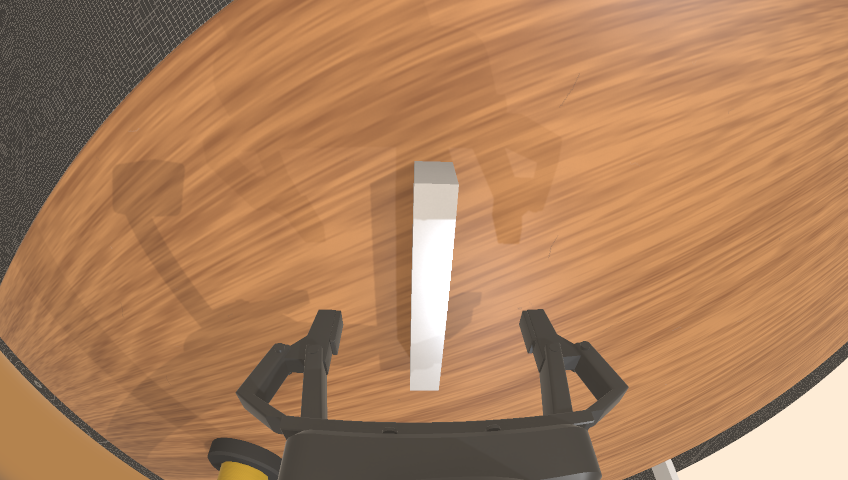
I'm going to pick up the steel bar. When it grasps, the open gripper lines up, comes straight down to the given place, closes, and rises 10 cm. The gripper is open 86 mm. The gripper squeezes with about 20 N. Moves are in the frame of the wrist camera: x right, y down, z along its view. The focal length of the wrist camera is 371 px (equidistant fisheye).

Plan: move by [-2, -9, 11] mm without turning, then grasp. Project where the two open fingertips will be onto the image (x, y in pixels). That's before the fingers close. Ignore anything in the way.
[343, 294] and [512, 295]

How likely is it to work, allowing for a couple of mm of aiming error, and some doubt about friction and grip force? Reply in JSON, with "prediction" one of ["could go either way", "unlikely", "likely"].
{"prediction": "likely"}

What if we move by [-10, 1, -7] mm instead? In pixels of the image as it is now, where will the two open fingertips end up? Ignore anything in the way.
[317, 322] and [502, 323]

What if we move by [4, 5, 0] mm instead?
[350, 327] and [527, 326]

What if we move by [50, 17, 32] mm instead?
[443, 335] and [583, 329]

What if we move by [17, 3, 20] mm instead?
[382, 315] and [541, 313]

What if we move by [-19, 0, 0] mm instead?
[304, 316] and [481, 318]

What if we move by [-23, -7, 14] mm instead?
[304, 297] and [469, 300]
